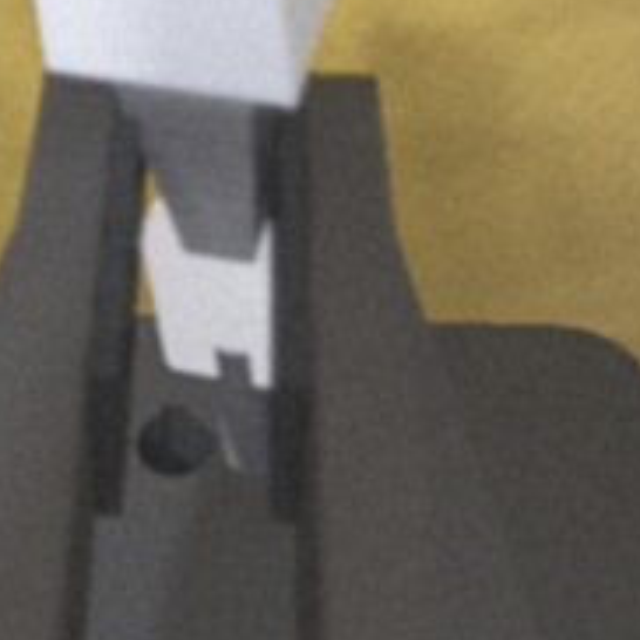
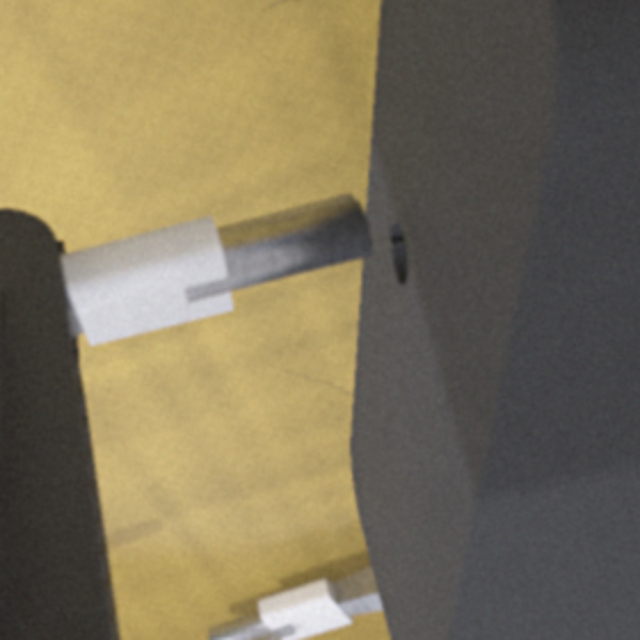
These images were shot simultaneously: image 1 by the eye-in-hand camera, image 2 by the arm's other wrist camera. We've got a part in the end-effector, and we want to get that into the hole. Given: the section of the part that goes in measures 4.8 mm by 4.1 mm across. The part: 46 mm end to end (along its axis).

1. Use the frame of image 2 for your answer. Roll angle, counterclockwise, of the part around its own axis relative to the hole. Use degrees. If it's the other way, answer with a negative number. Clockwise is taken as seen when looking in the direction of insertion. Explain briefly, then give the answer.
Across its tip, its midline runs from [353, 200] to [375, 255]
Matched to the hole, that would run from [353, 206] to [374, 249]
So it's rolled about 16° clockwise
=> -16
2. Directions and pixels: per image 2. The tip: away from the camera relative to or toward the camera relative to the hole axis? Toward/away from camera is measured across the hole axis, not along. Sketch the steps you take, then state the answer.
Image 2: tip at [363, 227], hole at [399, 254]
Image 1: tip at [258, 446], hole at [174, 444]
Let g be the gap along the axis, d the offset away from image 2's camera, and s the offset downward in image 2
s ≈ -2.2 mm
In image 2 it looks 2.1 mm out along the axis: 0.98 g + 0.22 d = 2.1
In image 1 it looks 4.9 mm across the axis (right is positive): -0.66 d - 0.76 s = 4.9
Solving: g = 3.2 mm, d = -4.9 mm
=> Toward
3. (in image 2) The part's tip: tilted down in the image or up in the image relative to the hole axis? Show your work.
Tip at [363, 227]
10 mm back along its center line: [219, 264]
If it were straight, that would be at [215, 243]
The difference has a component of 21.0 px down in the image
At about 14.42 px/mm, that's 21.0 / 14.42 = 1.5 mm
Its rear end leans asin(1.5 / 10) = 9° that way, so its tip points up in the image
=> Up
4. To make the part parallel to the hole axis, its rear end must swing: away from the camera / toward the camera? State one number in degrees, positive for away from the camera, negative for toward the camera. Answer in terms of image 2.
-1
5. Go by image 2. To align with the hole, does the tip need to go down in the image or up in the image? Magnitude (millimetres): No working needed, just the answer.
2.2 mm down
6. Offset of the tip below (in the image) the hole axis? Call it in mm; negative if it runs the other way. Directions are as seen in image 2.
-2.2
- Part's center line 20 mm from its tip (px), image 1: [228, 237]
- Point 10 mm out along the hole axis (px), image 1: [176, 339]
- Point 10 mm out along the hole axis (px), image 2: [258, 270]
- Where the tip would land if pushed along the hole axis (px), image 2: [413, 221]
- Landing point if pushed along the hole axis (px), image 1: [256, 477]
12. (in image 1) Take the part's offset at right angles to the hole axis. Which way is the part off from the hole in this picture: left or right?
right
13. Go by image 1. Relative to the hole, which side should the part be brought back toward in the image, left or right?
Left
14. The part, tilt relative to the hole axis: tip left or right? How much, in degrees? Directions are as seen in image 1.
7° right
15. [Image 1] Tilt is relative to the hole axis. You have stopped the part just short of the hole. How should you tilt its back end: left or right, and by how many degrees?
Right, 7°
